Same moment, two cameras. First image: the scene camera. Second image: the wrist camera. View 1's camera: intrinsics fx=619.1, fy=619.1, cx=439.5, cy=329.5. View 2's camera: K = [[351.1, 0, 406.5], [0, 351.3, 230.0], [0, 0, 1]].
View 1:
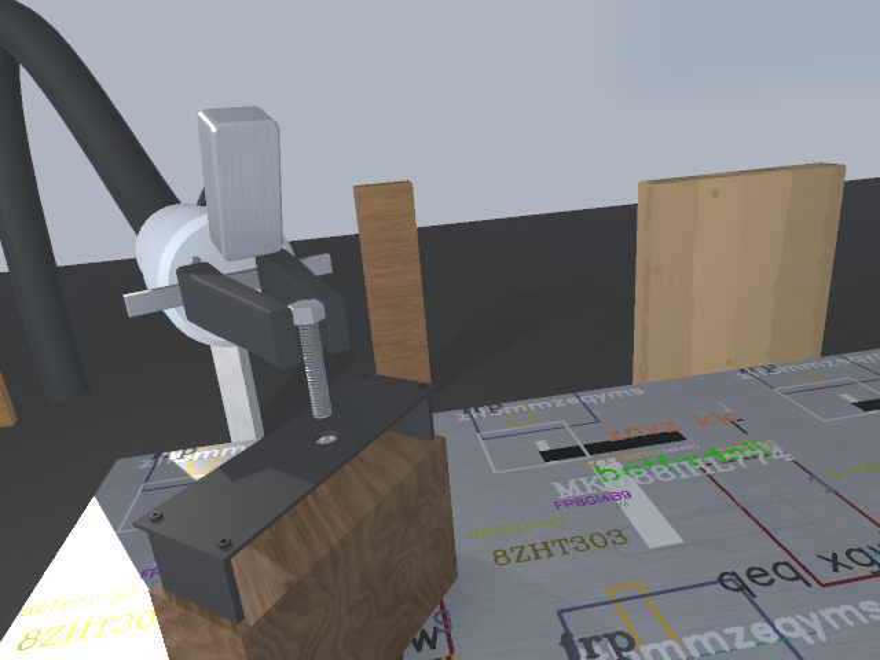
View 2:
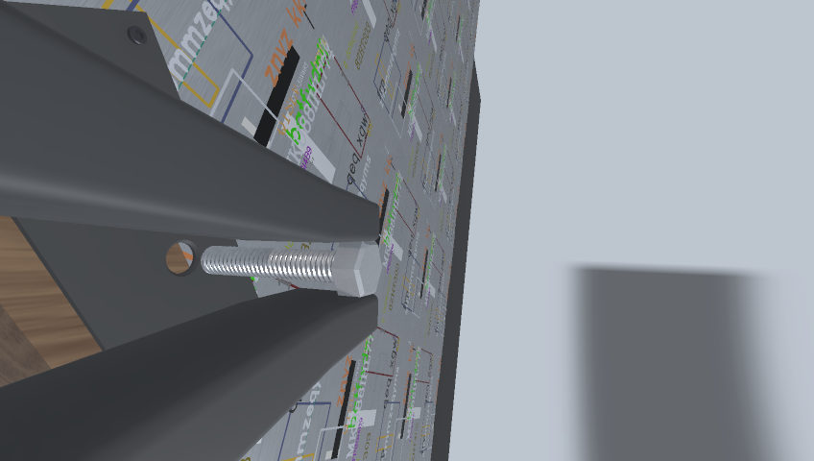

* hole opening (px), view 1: (326, 437)
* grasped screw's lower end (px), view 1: (322, 414)
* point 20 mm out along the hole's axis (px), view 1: (319, 394)
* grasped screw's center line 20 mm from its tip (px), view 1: (315, 370)
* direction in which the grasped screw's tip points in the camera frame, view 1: [0.08, 0.94, 0.34]
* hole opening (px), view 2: (183, 258)
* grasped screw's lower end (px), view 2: (212, 259)
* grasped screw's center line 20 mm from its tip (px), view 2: (271, 262)
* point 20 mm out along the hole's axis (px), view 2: (238, 261)
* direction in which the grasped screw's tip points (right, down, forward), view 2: [-0.94, -0.01, 0.33]
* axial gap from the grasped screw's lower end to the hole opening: 10.9 mm
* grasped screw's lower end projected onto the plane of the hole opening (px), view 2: (183, 258)
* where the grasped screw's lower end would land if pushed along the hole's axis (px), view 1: (326, 437)
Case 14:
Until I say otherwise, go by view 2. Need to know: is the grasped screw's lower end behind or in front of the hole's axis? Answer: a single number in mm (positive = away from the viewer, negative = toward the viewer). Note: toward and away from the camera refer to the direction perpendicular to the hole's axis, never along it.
+0.1
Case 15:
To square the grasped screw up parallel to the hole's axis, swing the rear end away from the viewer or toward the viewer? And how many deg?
0°
